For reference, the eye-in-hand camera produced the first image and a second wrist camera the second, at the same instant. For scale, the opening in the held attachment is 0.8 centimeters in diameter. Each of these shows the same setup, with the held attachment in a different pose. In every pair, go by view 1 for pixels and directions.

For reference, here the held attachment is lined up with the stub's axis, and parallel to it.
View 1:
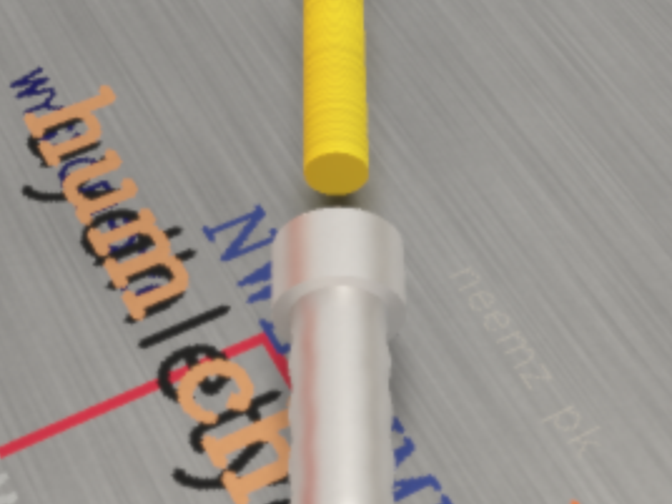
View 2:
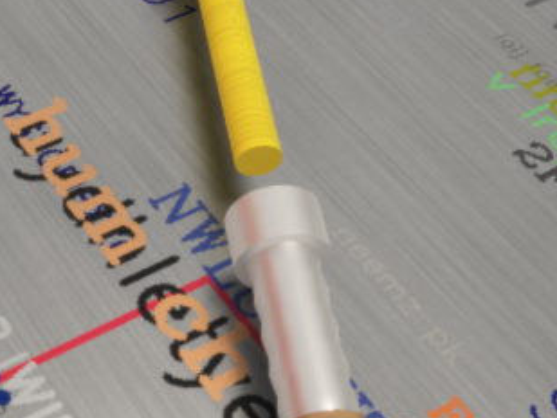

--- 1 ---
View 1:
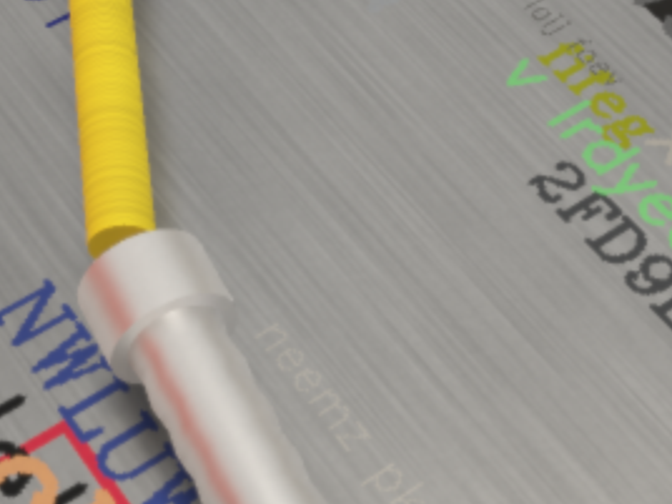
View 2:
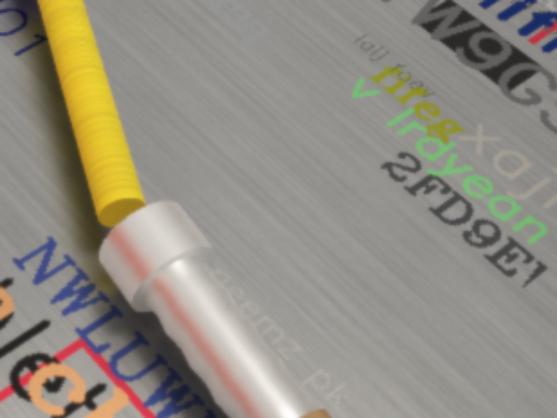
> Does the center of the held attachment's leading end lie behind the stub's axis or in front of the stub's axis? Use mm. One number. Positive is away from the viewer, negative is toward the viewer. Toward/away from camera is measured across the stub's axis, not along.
-0.2
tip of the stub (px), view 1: (122,245)
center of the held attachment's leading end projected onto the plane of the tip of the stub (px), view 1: (136,243)
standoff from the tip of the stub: 4.1 mm

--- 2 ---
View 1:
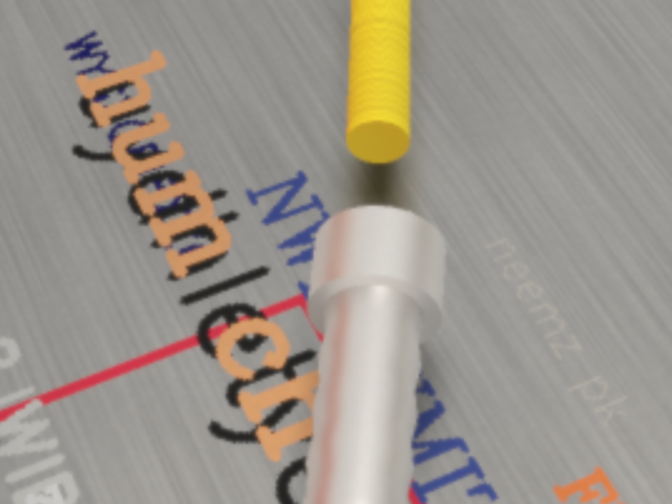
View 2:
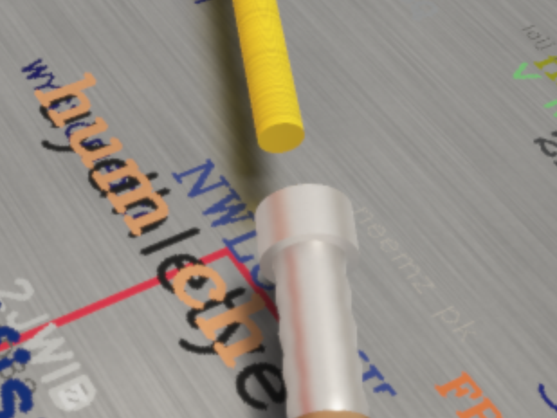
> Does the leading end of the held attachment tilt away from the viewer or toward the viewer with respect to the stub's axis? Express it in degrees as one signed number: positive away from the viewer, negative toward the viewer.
0
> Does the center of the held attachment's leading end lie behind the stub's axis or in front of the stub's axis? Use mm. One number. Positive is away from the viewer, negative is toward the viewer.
-1.7
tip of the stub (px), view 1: (378,142)
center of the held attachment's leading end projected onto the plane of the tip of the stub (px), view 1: (382,132)
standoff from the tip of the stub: 16.4 mm

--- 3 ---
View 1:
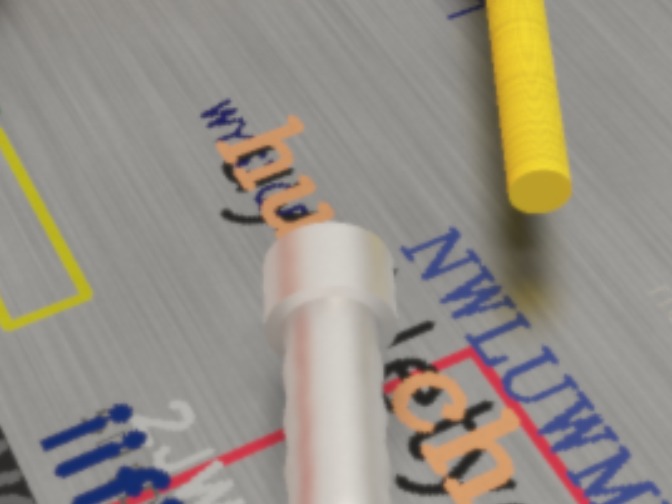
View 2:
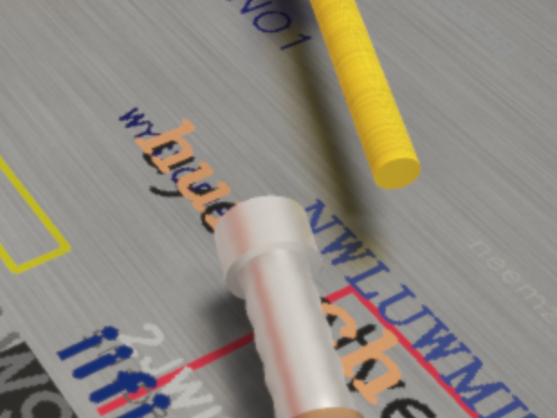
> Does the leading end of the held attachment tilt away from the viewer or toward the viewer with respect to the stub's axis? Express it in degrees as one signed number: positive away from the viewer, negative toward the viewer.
0
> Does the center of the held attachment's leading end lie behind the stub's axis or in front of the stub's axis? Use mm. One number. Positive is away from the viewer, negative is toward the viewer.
-2.5
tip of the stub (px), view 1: (540,191)
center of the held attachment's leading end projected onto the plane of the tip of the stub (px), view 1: (327,192)
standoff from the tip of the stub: 11.0 mm

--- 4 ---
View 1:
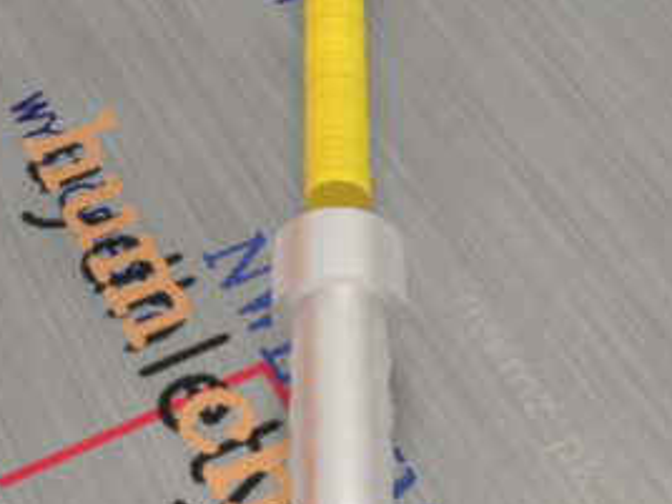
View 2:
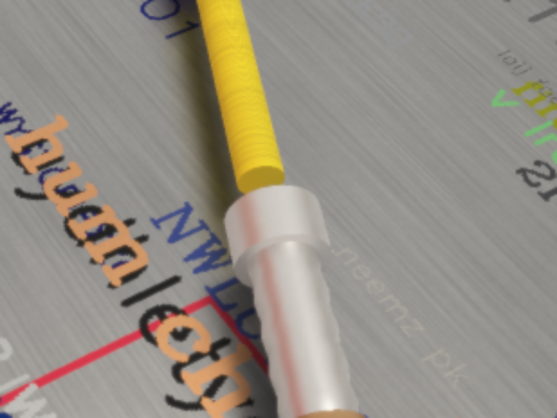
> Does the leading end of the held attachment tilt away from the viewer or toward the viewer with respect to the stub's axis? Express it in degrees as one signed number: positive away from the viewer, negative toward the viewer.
0
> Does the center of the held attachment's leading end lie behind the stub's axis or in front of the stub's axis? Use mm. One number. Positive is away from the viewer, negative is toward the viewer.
-1.3
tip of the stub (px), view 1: (337,201)
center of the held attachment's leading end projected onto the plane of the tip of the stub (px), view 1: (336,194)
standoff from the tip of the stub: 7.5 mm

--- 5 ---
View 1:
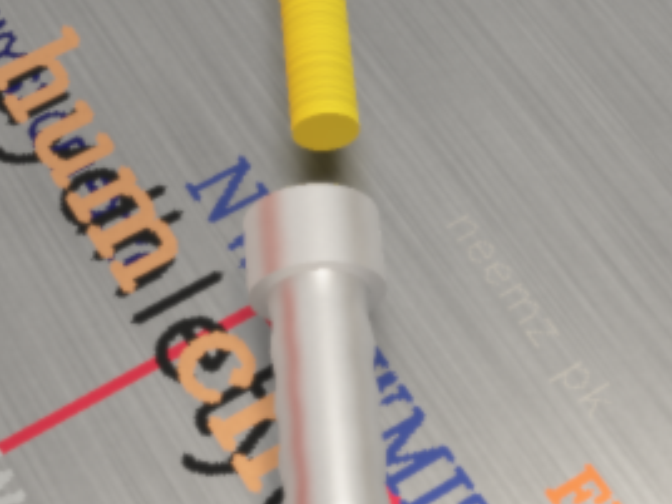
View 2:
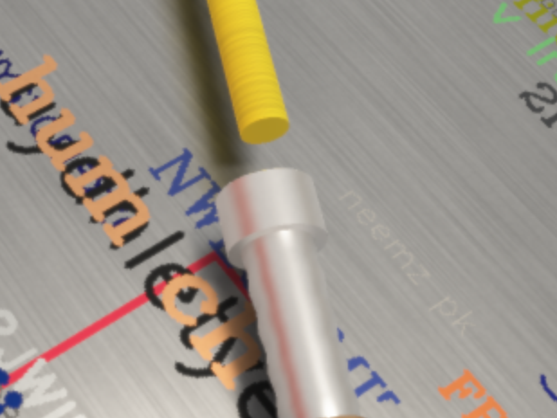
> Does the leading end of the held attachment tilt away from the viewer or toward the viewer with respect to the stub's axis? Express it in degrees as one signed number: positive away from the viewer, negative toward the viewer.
0
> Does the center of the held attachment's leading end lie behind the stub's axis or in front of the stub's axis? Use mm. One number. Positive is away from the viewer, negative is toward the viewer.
0.3
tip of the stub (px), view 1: (325,131)
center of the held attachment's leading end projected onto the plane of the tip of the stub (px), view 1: (303,135)
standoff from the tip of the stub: 10.4 mm
